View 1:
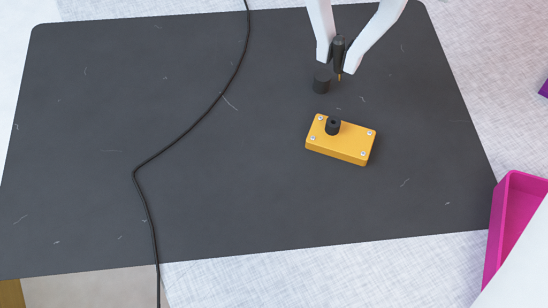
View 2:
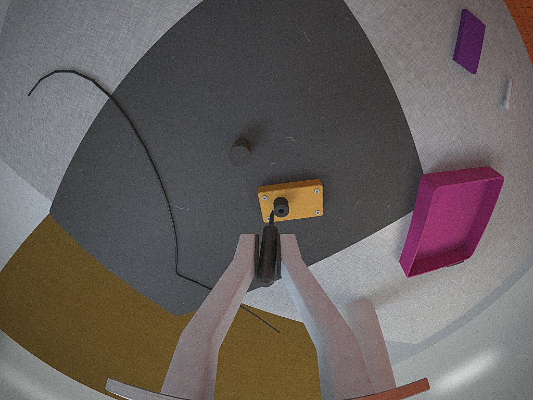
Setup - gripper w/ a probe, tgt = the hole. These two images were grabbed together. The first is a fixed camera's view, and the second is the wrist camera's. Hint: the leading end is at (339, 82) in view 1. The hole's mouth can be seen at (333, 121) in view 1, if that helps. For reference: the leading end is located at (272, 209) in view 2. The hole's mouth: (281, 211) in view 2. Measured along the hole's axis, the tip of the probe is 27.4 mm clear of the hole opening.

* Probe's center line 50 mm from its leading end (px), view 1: (338, 45)
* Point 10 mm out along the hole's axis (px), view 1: (335, 114)
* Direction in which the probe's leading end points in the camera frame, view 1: [0.13, 0.44, 0.89]
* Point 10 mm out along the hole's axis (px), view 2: (282, 218)
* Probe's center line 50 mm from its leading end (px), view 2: (266, 271)
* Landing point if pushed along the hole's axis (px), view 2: (272, 190)
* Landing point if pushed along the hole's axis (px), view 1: (335, 101)
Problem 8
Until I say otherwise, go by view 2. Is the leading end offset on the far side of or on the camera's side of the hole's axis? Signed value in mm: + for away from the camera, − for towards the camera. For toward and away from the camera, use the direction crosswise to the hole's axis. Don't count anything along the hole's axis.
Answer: -21.6
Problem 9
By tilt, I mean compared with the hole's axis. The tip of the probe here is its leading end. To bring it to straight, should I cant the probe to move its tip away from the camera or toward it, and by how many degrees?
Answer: Tip away from the camera, 8.6°
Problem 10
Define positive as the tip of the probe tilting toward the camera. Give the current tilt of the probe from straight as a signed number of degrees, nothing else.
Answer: 8.6
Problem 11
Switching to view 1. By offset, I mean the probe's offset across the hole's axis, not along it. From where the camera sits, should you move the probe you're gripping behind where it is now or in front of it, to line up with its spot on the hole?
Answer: In front
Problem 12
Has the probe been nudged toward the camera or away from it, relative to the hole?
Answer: Away from it
